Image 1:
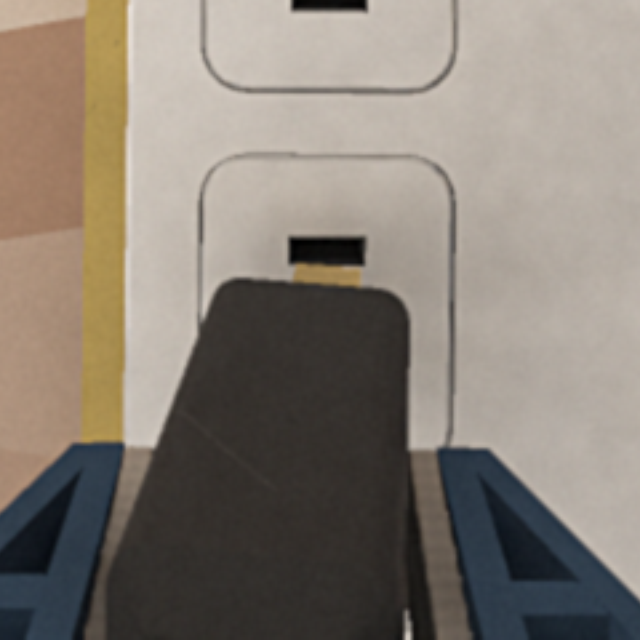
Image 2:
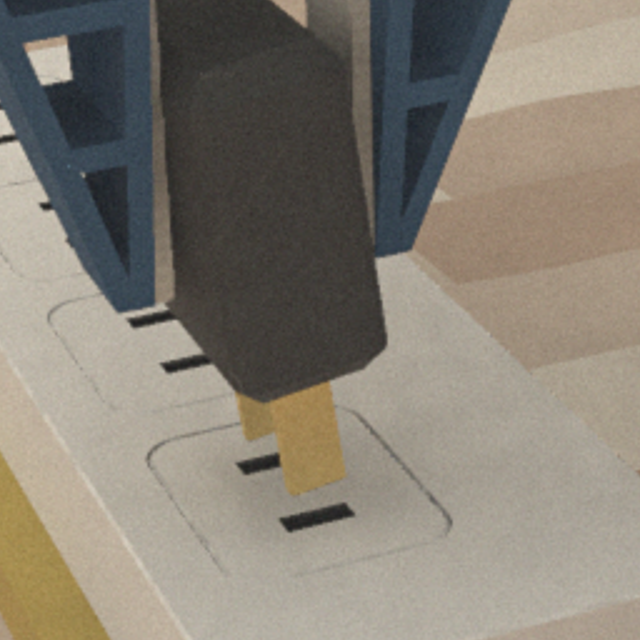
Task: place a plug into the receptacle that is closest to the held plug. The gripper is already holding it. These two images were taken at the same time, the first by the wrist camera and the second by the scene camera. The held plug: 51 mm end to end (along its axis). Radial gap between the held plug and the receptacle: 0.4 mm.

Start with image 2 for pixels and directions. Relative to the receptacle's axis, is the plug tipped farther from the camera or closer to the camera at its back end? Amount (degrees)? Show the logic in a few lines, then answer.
If it were straight, the plug would be seen about 59° from end-on
It's seen about 57° from end-on
Its back end leans 59 - 57 = 2° closer to the camera, so its tip points farther from the camera
=> Closer, 2°
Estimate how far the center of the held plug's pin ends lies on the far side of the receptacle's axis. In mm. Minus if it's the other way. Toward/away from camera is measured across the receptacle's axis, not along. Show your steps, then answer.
Image 2: tip at [294, 458], receptacle at [294, 488]
Image 1: tip at [327, 338], receptacle at [326, 314]
Let g be the gap along the axis, d the offset away from image 2's camera, and s the offset to the right in image 2
s ≈ 0.1 mm
In image 2 it looks 3.3 mm out along the axis: 0.85 g + 0.53 d = 3.3
In image 1 it looks 2.0 mm out along the axis: 0.47 g - 0.8 d + 0.37 s = 2.0
Solving: g = 4.0 mm, d = -0.1 mm
=> -0.1
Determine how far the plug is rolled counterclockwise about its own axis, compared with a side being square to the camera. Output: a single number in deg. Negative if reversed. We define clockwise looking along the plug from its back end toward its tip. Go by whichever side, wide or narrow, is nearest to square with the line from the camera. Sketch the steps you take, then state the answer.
Across its tip, its midline runs from [267, 467] to [320, 448]
Square to the camera, that would run from [265, 463] to [323, 453]
So it's rolled about 16° counterclockwise
=> 16
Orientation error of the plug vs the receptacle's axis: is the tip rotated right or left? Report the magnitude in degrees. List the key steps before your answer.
Tip at [294, 458]
50 mm back along its center line: [215, 30]
If it were straight, that would be at [276, 16]
The difference has a component of 62.0 px left
At about 10.36 px/mm, that's 62.0 / 10.36 = 6.0 mm
Its back end leans asin(6.0 / 50) = 7° that way, so its tip points right
=> Right, 7°
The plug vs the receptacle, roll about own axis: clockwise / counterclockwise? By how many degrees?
0°
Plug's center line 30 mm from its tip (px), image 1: [288, 565]
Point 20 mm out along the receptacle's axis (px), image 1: [333, 442]
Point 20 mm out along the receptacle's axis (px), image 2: [287, 325]
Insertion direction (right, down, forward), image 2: [0.07, 0.87, 0.49]
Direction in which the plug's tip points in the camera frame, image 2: [0.19, 0.84, 0.51]
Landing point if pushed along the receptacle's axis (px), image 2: [295, 489]
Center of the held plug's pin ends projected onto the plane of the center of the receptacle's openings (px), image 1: [326, 316]
